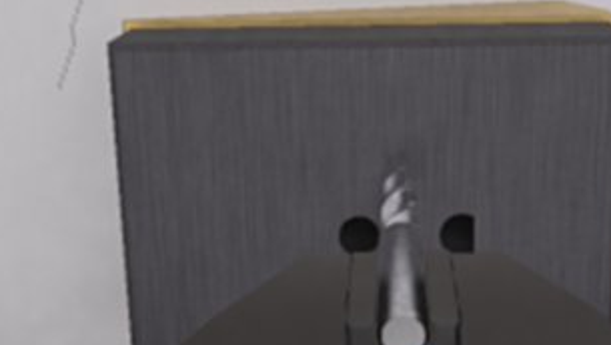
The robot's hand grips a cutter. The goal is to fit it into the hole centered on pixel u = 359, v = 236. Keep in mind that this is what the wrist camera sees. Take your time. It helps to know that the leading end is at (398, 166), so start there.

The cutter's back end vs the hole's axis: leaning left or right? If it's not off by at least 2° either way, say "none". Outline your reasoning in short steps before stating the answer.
Leading end at (398, 166)
50 mm back along its center line: (401, 277)
If it were straight, that would be at (400, 278)
The difference has a component of 0.7 px right
At about 10.52 px/mm, that's 0.7 / 10.52 = 0.1 mm
Its back end leans asin(0.1 / 50) = 0° that way
=> none
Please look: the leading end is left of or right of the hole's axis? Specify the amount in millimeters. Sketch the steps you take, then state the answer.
Leading end at (398, 166), hole at (359, 236)
Gap along the axis ≈ 0.2 mm
Pushed straight in, it lands at (398, 166)
Its miss has a component of 38.4 px right
Scale that way ≈ 7.56 px/mm
Offset = 38.4 / 7.56 = 5.1 mm
=> right, 5.1 mm
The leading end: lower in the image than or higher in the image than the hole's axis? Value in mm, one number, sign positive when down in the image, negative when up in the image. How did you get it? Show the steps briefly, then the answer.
Leading end at (398, 166), hole at (359, 236)
Gap along the axis ≈ 0.2 mm
Pushed straight in, it lands at (398, 166)
Its miss has a component of 69.8 px up in the image
Scale that way ≈ 7.4 px/mm
Offset = 69.8 / 7.4 = 9.4 mm
=> -9.4
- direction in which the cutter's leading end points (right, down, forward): [0.02, -0.33, 0.94]
